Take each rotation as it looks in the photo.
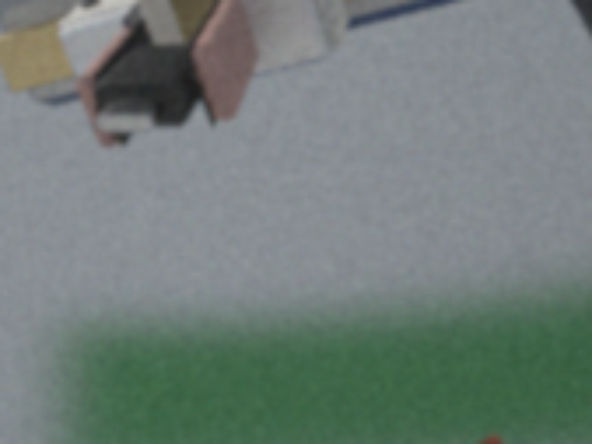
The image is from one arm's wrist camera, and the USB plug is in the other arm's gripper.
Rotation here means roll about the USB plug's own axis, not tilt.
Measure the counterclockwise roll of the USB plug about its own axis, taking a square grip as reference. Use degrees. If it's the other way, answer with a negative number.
-14
